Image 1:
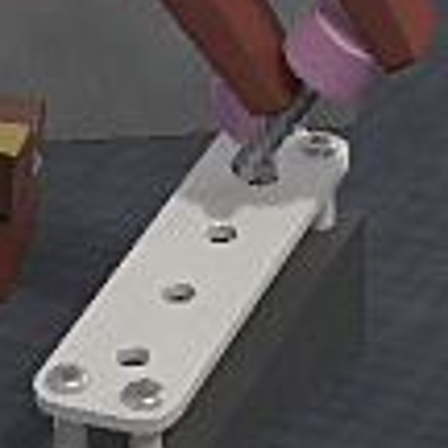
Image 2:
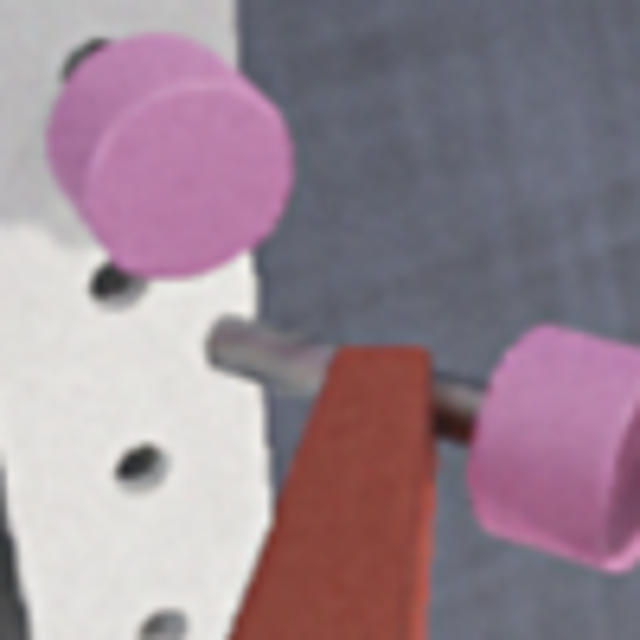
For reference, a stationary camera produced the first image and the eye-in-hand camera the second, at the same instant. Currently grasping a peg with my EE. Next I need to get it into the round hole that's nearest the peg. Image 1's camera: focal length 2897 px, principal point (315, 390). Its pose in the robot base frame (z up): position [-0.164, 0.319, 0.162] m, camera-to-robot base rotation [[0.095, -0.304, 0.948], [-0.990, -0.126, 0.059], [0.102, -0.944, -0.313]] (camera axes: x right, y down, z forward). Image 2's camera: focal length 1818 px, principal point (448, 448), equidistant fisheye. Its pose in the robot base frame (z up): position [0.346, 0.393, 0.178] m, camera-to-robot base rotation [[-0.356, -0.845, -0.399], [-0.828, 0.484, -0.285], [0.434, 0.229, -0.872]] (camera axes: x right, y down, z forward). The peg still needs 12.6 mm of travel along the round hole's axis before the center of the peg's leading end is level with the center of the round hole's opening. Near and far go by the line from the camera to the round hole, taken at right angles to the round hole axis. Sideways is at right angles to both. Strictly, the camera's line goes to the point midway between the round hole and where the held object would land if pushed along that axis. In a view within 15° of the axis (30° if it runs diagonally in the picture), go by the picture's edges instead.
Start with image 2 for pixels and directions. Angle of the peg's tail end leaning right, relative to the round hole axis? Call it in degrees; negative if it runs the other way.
30

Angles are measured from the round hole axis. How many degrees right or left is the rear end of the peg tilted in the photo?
30° right.
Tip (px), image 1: (240, 172)
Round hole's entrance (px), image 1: (220, 233)
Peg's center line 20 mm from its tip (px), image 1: (301, 94)
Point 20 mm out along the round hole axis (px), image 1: (217, 132)
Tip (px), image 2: (214, 339)
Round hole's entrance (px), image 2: (119, 284)
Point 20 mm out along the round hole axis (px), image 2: (204, 403)
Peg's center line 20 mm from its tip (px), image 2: (434, 403)
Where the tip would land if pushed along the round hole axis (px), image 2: (160, 269)
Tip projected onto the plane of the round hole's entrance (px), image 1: (242, 235)

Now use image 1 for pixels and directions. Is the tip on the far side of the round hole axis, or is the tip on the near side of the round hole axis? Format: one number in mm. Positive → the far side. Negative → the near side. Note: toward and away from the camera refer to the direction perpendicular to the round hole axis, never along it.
-1
